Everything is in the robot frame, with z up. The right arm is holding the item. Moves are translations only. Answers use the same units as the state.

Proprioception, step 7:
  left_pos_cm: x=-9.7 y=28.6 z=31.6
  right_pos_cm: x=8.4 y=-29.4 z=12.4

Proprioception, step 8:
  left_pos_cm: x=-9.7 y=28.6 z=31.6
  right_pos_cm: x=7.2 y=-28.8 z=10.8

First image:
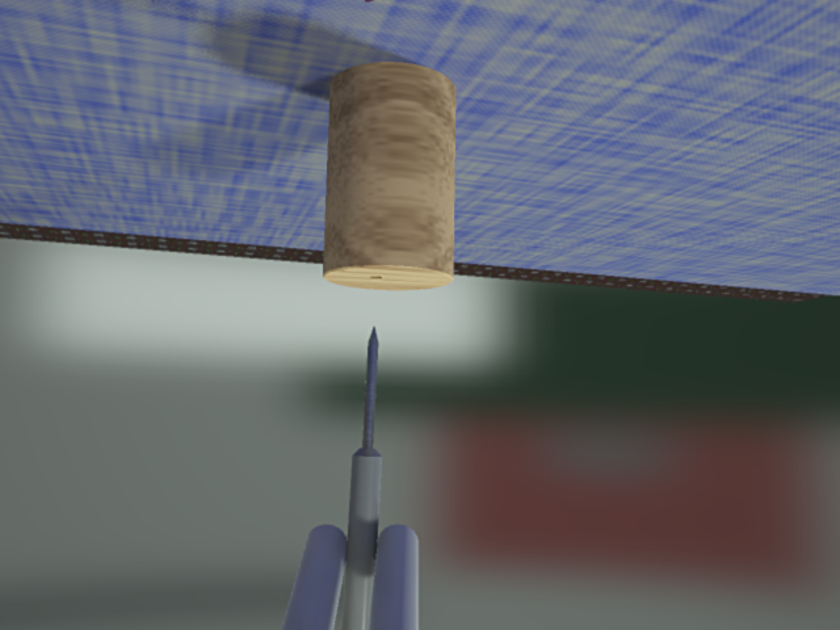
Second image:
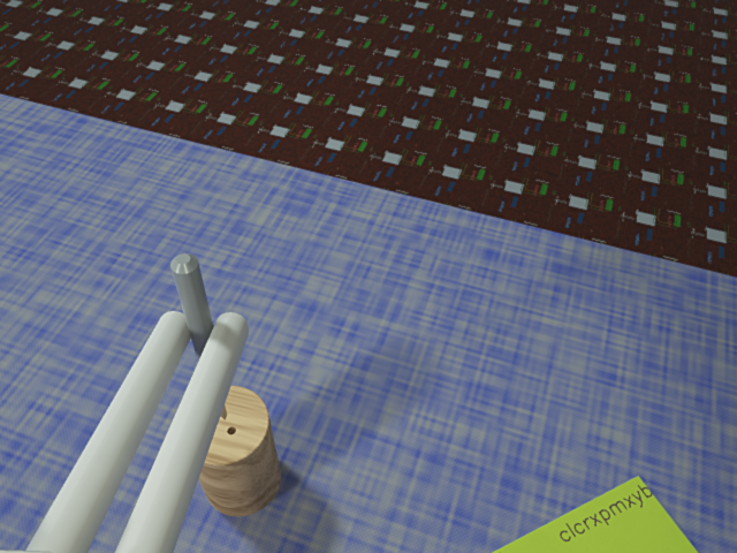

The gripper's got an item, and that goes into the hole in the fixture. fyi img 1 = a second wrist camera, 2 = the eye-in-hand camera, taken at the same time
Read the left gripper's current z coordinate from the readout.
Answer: 31.6 cm

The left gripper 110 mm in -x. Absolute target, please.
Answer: x=-20.7 y=28.6 z=31.6
